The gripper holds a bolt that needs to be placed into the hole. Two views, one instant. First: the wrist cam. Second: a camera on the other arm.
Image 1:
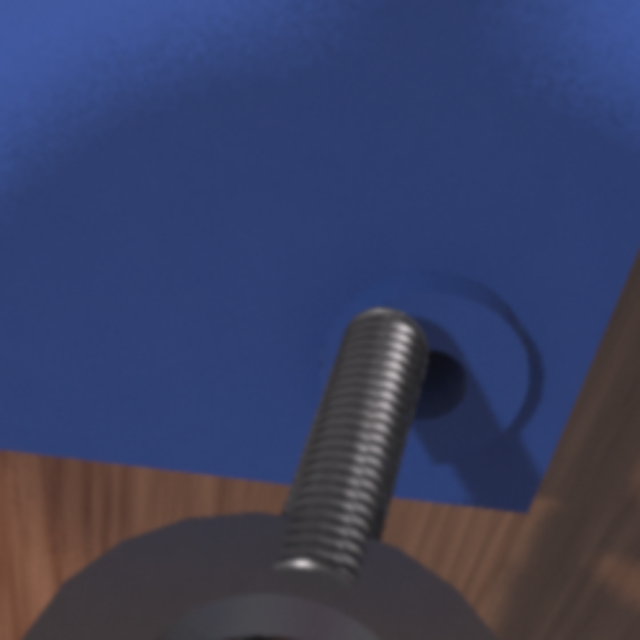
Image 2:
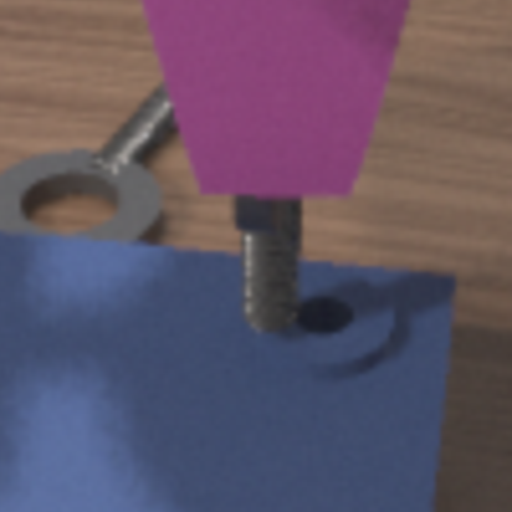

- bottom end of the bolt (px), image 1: (386,344)
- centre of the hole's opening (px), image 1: (423,385)
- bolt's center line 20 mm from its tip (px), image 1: (339,499)
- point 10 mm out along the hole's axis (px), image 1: (427,455)
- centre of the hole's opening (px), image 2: (323,315)
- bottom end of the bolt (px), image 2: (270,311)
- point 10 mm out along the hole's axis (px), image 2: (325,260)
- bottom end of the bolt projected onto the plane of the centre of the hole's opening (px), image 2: (270,333)
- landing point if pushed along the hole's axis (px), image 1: (385,317)
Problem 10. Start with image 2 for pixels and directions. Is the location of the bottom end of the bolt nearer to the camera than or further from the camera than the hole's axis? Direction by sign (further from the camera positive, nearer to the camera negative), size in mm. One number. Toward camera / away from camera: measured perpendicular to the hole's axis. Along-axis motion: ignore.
-4.2
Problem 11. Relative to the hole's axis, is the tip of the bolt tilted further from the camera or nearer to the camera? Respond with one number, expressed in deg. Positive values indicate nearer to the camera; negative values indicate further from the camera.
-10.9
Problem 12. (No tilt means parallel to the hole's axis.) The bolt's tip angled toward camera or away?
away
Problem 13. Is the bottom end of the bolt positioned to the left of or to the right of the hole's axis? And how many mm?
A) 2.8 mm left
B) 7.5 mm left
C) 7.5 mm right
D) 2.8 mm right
B
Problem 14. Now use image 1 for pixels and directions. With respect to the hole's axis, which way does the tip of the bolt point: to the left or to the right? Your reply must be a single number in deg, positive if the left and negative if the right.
-10.8
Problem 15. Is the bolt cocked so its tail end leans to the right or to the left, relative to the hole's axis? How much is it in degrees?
10.8° left
